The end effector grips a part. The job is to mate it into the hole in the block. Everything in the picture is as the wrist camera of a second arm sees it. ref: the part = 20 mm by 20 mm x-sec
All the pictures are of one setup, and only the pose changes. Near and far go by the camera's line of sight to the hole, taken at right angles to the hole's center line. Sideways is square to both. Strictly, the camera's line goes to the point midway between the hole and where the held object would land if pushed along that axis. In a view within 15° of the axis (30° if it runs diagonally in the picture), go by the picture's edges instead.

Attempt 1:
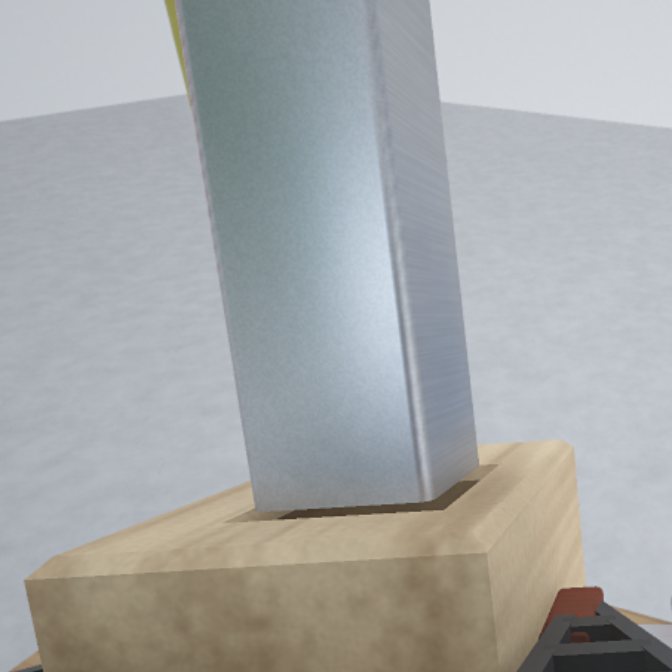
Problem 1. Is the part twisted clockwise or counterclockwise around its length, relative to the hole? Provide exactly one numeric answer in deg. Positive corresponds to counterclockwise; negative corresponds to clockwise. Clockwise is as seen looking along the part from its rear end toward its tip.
0

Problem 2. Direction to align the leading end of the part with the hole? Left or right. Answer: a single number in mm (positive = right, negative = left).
0.0

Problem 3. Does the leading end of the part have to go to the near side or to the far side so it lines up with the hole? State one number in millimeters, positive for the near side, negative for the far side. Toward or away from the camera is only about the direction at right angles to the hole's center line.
0.0

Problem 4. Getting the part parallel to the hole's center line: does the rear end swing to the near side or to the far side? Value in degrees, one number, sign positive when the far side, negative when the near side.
0

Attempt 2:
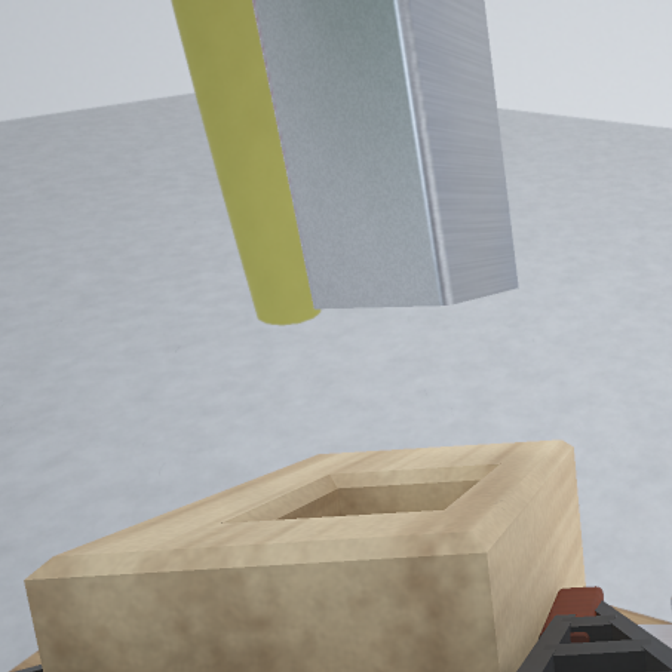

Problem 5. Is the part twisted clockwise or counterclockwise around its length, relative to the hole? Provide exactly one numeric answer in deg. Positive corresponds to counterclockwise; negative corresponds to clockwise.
-14

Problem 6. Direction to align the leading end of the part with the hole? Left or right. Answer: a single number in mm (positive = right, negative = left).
-8.1

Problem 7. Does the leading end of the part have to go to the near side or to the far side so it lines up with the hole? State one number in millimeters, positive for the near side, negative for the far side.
11.6

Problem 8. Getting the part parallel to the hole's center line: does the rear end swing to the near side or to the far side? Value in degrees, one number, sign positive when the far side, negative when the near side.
7

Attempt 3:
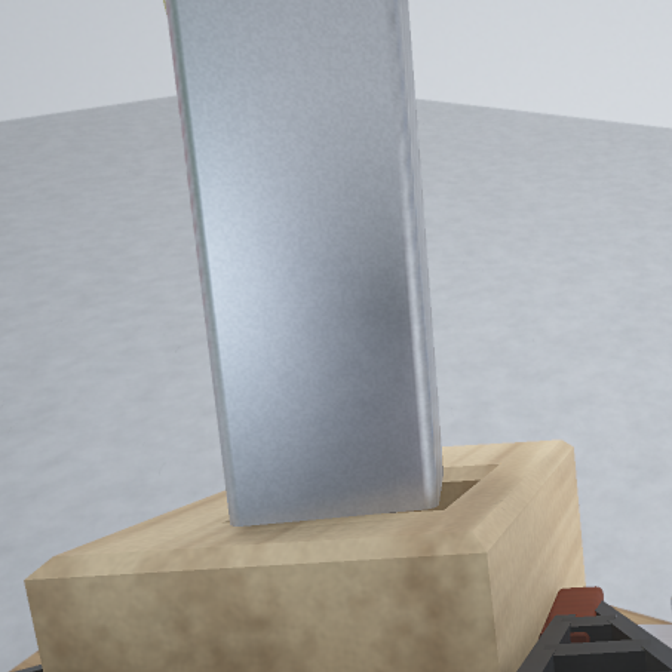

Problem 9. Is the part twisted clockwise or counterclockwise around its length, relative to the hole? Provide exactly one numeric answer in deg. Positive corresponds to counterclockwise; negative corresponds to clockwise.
16

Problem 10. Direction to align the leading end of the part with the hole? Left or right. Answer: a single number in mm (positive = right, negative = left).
3.1

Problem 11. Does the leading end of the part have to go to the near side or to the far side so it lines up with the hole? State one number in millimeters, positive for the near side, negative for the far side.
-3.9

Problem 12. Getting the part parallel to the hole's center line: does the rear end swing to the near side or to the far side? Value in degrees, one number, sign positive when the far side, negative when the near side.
1

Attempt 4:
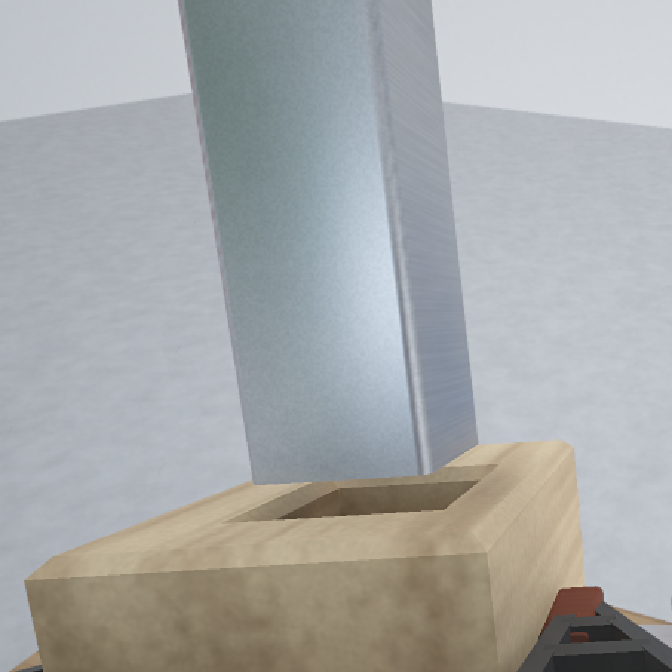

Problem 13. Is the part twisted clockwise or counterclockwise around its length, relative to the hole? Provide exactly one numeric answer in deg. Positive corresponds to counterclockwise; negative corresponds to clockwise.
0

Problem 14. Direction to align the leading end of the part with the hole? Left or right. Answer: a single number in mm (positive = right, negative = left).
-0.2

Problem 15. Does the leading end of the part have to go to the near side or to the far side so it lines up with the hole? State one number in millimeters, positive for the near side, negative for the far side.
0.1

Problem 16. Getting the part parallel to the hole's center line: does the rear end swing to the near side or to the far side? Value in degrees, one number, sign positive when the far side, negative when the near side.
0

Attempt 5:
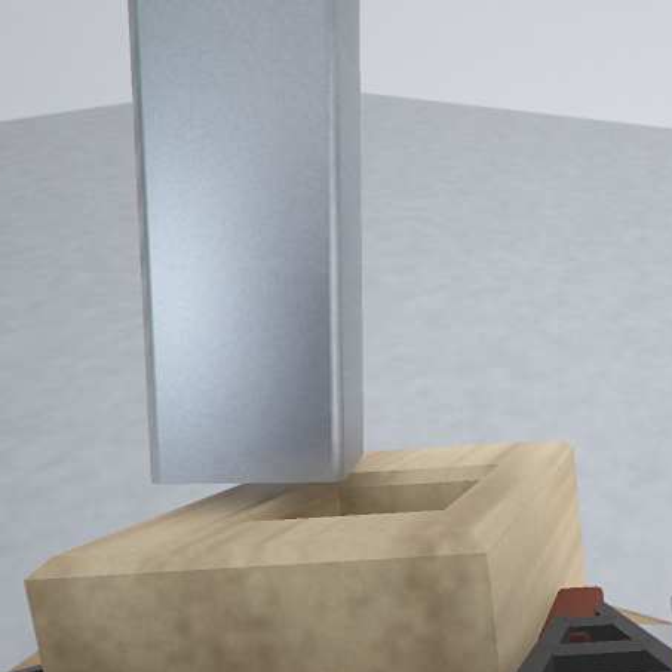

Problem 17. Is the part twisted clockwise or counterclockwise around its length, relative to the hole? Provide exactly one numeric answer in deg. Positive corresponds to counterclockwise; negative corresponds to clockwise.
17

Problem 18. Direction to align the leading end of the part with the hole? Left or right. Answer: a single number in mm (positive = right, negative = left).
11.7

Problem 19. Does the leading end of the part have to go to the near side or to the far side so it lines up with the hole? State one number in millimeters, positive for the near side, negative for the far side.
11.1
